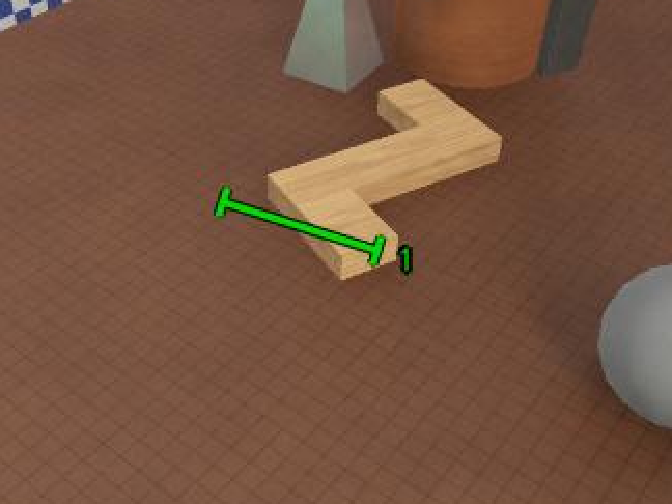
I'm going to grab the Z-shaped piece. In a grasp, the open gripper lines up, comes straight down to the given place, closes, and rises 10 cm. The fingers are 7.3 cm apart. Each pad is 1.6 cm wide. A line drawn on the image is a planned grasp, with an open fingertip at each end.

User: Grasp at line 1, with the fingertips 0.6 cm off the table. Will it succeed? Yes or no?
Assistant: No
